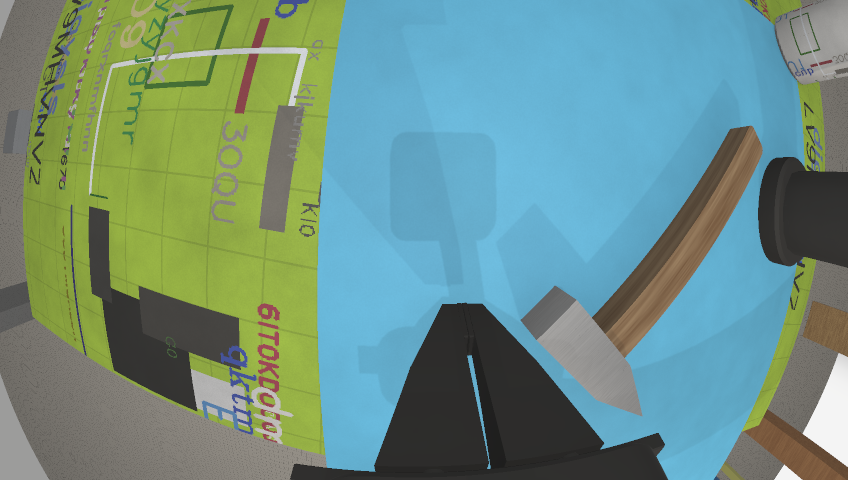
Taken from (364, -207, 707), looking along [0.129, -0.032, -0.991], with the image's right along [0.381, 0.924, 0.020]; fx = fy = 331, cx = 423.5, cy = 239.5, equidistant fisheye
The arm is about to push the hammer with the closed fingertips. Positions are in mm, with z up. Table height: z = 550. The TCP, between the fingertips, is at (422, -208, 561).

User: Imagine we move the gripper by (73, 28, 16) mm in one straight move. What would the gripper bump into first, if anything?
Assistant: Nothing
